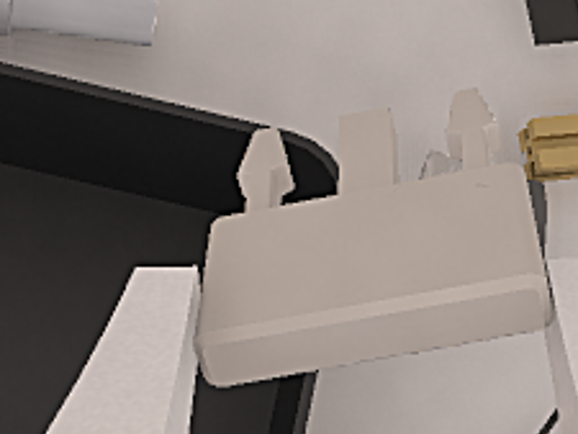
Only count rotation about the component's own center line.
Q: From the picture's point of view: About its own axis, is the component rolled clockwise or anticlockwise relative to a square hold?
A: Anticlockwise

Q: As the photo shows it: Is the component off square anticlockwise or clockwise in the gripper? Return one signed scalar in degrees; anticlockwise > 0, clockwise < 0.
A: 11

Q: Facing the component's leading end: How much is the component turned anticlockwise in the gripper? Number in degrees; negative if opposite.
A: -11

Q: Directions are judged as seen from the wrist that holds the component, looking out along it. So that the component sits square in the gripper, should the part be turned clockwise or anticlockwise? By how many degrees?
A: 11° clockwise
